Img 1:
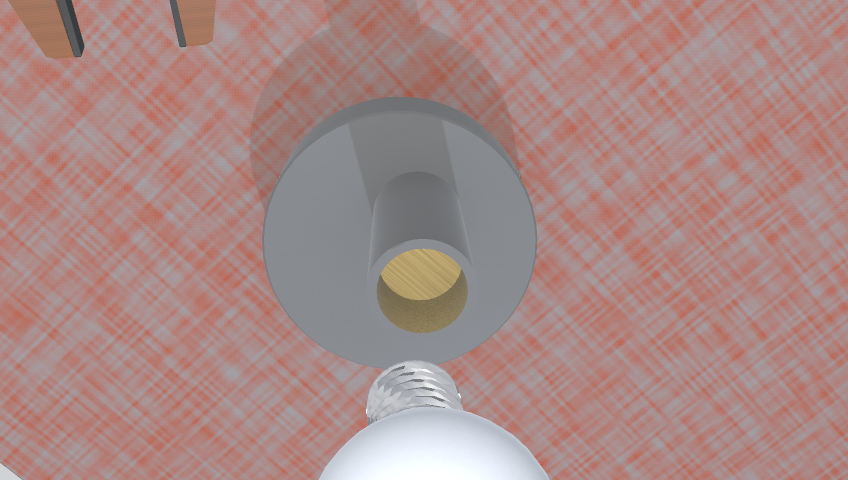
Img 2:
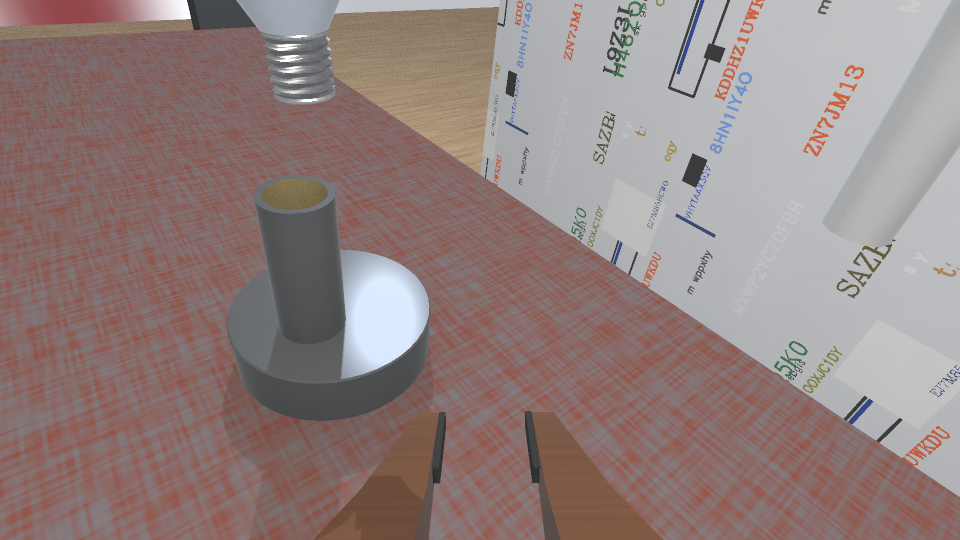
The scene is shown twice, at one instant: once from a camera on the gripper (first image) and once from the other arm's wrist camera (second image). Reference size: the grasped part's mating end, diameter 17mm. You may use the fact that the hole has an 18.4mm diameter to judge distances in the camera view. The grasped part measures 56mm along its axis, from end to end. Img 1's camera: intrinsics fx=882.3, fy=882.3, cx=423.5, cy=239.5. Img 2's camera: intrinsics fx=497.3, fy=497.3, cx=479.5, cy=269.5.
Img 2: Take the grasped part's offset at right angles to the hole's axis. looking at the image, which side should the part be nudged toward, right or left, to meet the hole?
left
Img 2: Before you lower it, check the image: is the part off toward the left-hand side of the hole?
No
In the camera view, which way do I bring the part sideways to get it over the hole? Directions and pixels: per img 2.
To the left
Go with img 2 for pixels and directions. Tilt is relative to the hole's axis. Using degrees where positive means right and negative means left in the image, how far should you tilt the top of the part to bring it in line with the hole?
3.2°
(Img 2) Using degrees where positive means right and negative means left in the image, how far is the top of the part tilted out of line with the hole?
-3.2°
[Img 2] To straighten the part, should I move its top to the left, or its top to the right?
Top to the right
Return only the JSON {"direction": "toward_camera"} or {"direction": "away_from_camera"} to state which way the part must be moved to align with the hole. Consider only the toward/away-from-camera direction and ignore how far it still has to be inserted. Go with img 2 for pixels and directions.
{"direction": "toward_camera"}
